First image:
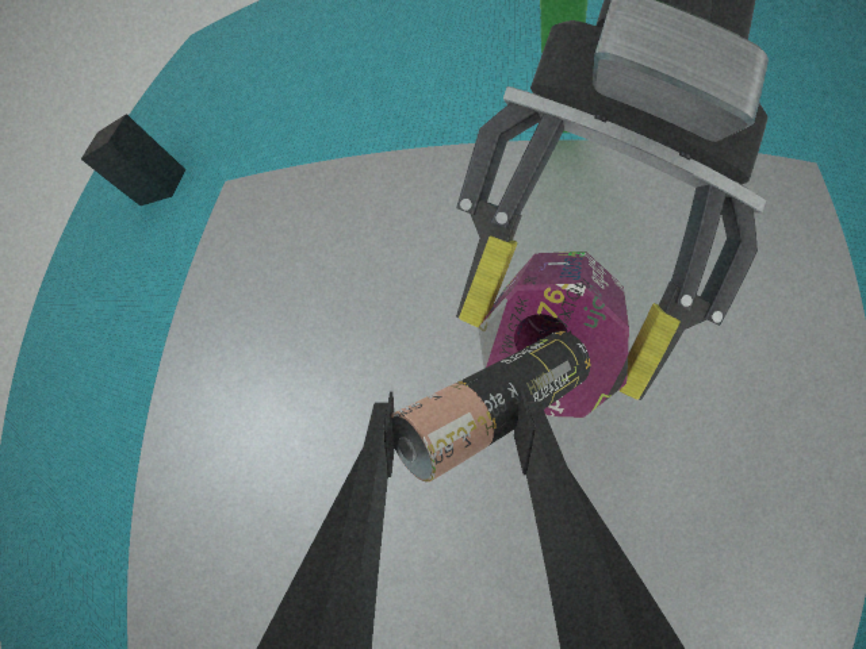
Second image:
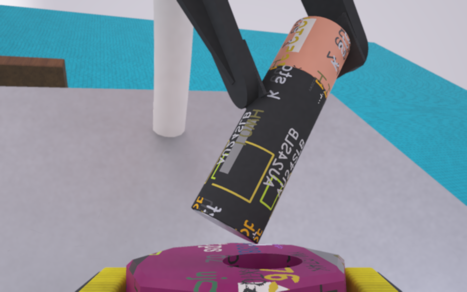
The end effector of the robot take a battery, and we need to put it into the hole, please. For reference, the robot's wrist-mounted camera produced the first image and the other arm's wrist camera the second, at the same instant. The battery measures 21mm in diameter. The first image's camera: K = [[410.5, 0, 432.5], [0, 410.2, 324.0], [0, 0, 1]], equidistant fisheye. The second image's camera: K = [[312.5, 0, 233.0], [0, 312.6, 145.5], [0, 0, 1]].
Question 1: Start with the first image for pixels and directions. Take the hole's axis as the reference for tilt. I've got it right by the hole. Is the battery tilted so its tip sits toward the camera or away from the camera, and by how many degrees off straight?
Tip toward the camera, 4°
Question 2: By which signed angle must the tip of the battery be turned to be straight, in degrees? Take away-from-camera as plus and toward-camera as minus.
+4°
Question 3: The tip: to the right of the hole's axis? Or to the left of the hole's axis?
right
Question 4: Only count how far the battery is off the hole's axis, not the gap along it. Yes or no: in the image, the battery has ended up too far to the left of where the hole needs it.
No
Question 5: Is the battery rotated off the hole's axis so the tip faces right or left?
right
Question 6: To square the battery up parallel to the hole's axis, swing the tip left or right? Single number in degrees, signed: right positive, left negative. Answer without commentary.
-30
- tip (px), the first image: (566, 358)
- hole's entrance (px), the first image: (541, 340)
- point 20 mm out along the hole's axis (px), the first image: (533, 366)
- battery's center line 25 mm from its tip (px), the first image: (522, 385)
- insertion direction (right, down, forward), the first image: [0.37, -0.41, 0.83]
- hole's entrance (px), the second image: (262, 260)
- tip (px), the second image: (223, 226)
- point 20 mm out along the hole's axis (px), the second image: (260, 188)
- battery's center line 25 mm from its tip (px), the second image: (262, 150)
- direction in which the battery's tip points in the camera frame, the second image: [-0.46, 0.84, -0.29]
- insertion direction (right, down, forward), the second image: [0.01, 0.99, -0.16]
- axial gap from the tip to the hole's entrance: 9.5 mm
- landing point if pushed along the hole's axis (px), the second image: (223, 262)
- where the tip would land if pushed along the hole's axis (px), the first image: (569, 346)
